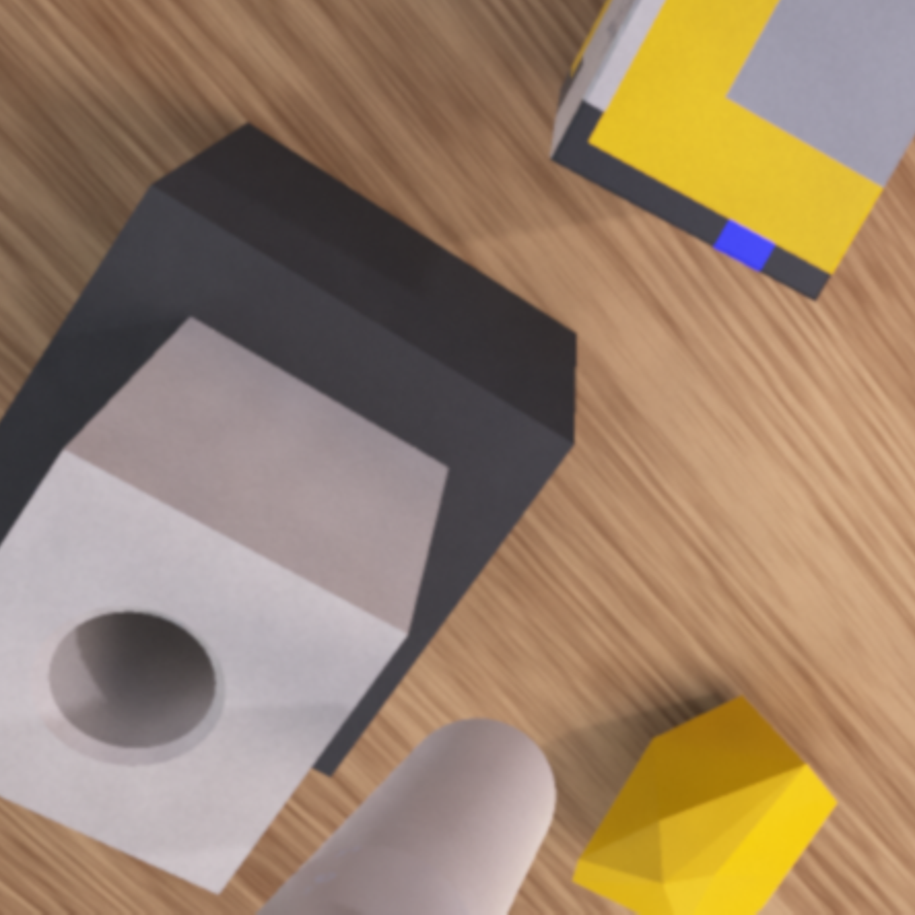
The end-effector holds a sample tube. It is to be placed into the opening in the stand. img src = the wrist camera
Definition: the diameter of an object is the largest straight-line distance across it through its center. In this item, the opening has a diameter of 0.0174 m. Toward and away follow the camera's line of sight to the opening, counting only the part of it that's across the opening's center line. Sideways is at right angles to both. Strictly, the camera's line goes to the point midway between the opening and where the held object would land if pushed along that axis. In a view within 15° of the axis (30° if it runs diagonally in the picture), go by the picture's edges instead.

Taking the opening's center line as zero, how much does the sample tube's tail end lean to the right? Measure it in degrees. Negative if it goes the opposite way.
-13
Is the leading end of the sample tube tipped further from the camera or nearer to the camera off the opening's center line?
Further
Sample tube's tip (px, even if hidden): [478, 793]
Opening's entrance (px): [129, 687]
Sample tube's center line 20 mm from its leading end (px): [433, 857]
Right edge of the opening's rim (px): [210, 707]
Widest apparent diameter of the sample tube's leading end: 141 px
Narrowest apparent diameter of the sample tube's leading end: 138 px
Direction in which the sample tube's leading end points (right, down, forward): [-0.03, 0.01, 1.00]
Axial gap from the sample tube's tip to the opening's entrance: 12 mm
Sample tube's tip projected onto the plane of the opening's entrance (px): [486, 732]
